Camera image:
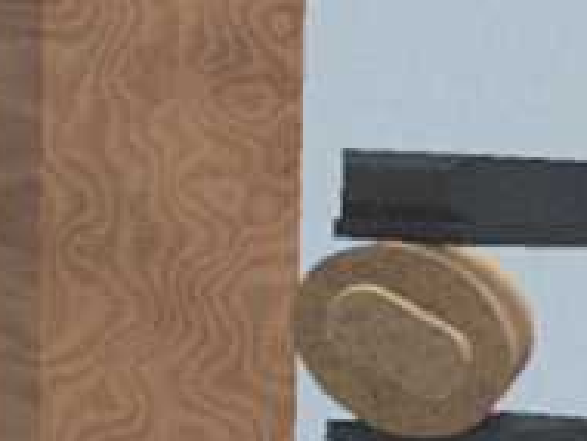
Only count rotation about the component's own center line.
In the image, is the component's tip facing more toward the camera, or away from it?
toward
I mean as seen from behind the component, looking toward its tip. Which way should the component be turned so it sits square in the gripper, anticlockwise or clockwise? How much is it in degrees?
clockwise, 28 degrees
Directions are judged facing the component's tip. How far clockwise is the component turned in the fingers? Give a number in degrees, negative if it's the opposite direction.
+28
